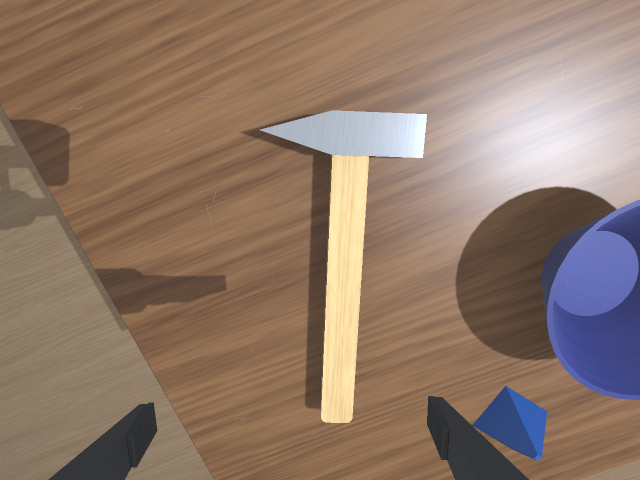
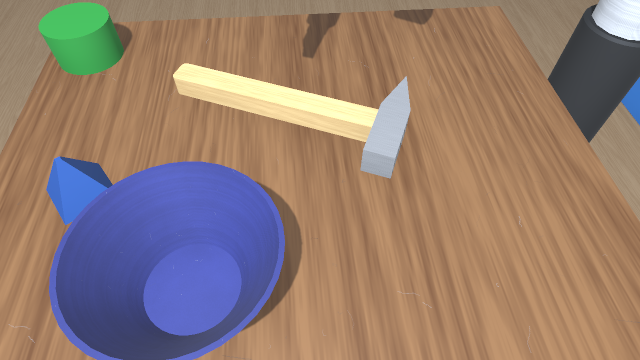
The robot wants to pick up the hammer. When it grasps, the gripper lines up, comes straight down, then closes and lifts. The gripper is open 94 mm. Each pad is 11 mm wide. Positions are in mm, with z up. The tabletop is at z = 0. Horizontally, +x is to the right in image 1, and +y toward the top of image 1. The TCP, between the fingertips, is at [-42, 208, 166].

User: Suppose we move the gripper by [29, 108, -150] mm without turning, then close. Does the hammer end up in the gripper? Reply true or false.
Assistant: false

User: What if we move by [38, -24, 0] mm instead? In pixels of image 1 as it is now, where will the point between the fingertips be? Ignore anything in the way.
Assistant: [399, 469]

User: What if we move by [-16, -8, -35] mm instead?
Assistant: [261, 376]

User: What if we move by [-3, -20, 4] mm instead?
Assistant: [284, 471]

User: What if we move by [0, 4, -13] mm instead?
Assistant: [294, 379]

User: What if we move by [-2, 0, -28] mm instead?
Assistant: [291, 368]

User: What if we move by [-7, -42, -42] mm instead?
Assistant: [284, 431]
